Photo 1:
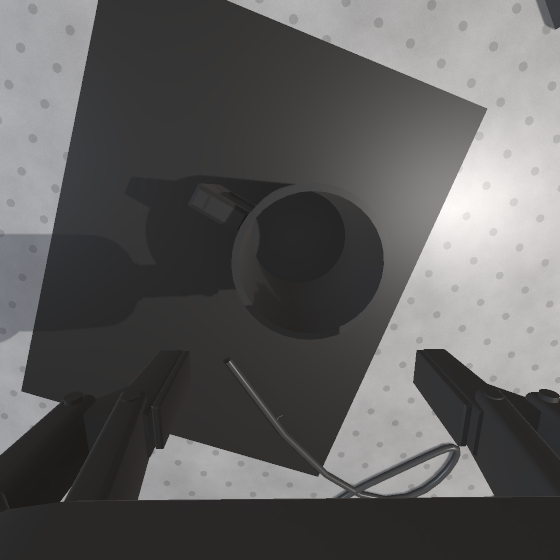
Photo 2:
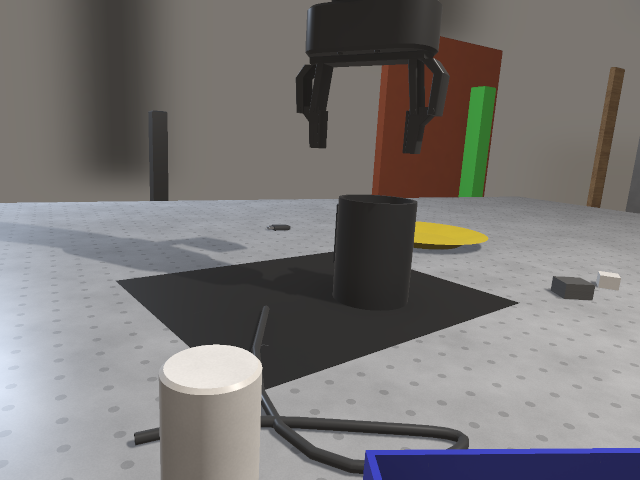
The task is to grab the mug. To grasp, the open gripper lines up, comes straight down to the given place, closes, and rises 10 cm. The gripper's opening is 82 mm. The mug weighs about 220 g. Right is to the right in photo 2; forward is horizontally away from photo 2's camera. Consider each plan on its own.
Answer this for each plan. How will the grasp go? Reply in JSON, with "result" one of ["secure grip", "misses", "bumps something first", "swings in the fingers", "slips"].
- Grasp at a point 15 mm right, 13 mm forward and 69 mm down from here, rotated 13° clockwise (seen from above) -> {"result": "secure grip"}
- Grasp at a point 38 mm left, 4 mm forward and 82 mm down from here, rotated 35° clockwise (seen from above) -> {"result": "misses"}
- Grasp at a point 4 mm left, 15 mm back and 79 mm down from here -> {"result": "slips"}
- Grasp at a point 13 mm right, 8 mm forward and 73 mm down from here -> {"result": "secure grip"}
